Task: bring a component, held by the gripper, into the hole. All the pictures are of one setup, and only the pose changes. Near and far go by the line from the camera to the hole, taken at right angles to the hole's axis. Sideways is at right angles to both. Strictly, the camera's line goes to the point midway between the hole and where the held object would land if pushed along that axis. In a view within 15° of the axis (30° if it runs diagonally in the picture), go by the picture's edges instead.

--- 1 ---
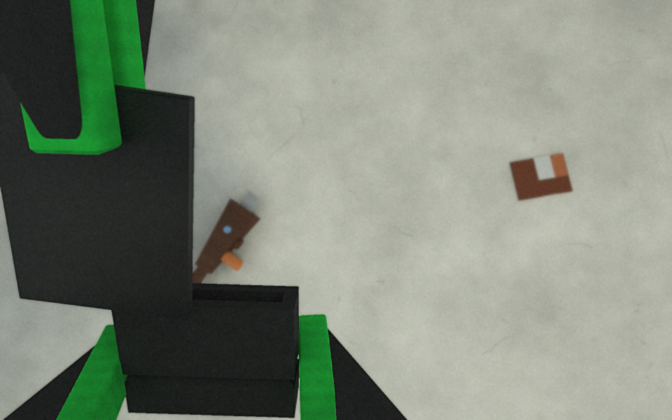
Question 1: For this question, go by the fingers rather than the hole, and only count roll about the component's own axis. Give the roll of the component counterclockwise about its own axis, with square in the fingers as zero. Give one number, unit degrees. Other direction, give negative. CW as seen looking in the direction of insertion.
+0.2
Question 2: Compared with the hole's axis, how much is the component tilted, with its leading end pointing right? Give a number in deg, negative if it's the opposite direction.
-4.4
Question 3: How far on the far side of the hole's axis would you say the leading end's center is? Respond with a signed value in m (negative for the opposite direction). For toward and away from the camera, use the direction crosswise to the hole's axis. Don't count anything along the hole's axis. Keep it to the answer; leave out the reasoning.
-0.004
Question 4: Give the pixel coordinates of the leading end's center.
(107, 306)
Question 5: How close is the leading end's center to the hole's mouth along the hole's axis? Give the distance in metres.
0.003 m

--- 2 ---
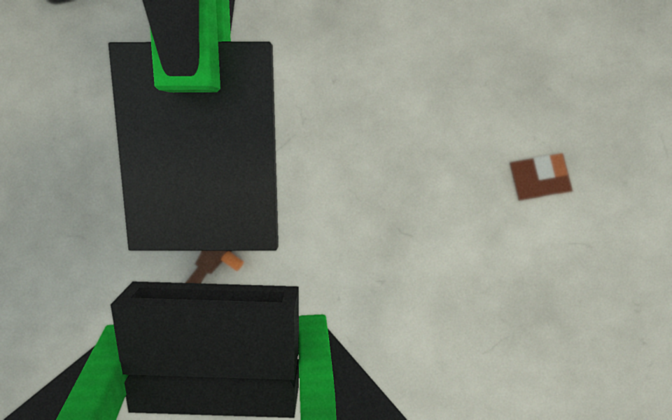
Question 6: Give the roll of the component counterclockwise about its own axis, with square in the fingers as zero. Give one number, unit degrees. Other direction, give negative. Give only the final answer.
+0.3
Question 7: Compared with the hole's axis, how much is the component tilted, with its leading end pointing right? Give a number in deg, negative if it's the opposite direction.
-0.9
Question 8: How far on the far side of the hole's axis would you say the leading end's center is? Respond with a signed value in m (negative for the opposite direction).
0.000
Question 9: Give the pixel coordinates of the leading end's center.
(204, 249)
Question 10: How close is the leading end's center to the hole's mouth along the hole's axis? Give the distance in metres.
0.008 m

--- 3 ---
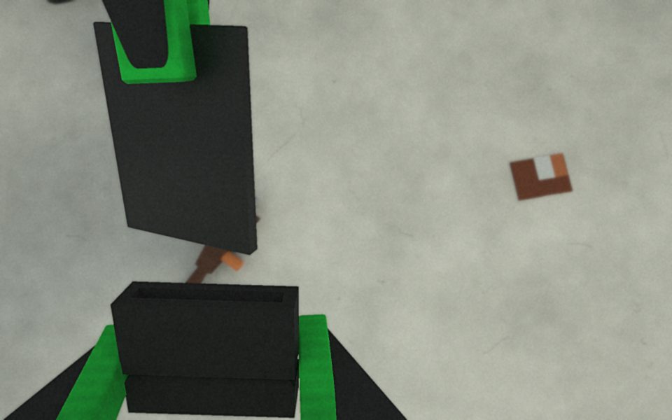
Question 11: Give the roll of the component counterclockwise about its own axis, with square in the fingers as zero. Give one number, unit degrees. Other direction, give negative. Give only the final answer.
-20.5
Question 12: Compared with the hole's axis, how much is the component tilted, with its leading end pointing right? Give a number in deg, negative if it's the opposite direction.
+0.9
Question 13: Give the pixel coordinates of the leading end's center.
(189, 238)
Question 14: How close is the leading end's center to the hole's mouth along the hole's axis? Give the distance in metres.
0.010 m

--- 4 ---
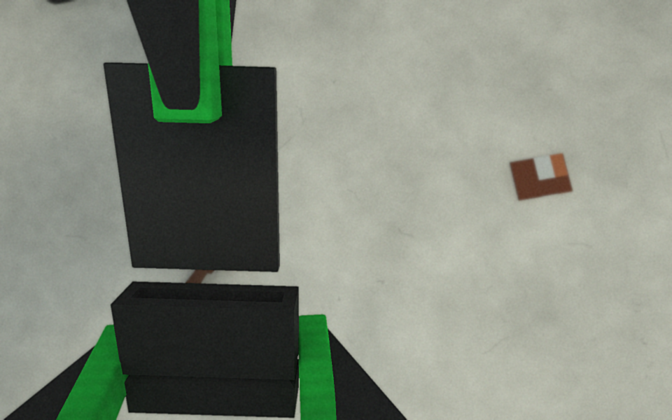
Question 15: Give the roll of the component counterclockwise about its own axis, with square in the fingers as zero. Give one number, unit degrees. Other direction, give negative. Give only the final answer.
0.0
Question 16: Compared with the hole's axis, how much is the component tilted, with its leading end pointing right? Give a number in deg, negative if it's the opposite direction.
0.0
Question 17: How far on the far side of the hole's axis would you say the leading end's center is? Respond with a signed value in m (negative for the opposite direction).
0.000
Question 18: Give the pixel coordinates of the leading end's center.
(207, 267)
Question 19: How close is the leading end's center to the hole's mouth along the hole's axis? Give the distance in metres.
0.005 m
